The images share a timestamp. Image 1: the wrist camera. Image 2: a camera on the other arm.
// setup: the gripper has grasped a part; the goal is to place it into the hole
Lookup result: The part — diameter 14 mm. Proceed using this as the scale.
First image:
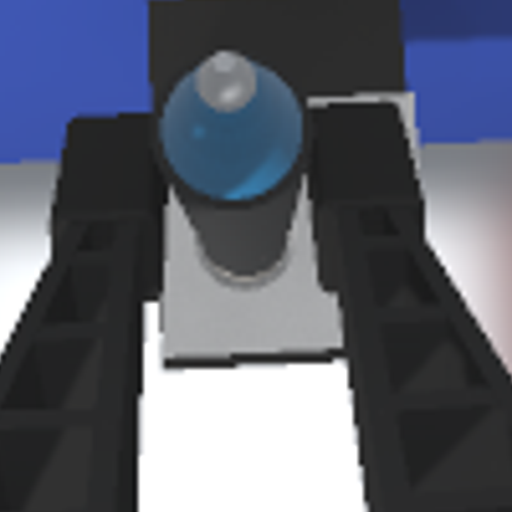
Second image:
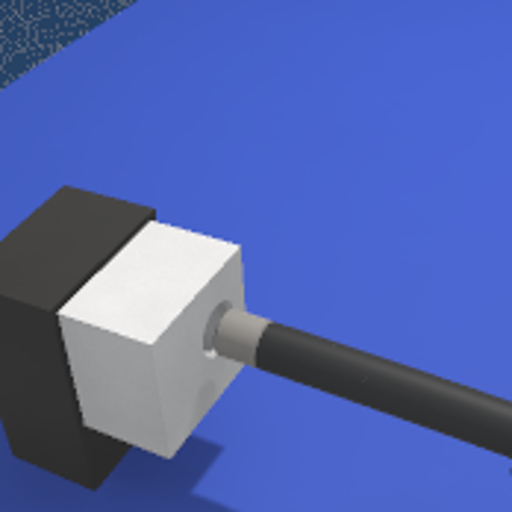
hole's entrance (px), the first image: x=245, y=241
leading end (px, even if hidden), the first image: x=245, y=240
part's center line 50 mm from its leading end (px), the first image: x=241, y=208
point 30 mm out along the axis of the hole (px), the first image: x=243, y=224
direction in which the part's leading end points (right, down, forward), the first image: [-0.04, 0.19, 0.98]
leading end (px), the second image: x=224, y=331
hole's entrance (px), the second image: x=218, y=329
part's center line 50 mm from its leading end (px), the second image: x=386, y=386
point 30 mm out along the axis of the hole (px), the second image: x=313, y=360
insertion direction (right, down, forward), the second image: [-0.87, -0.34, 0.35]
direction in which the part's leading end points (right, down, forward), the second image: [-0.87, -0.34, 0.35]
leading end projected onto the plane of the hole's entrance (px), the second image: x=218, y=329
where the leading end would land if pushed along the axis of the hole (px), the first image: x=245, y=241
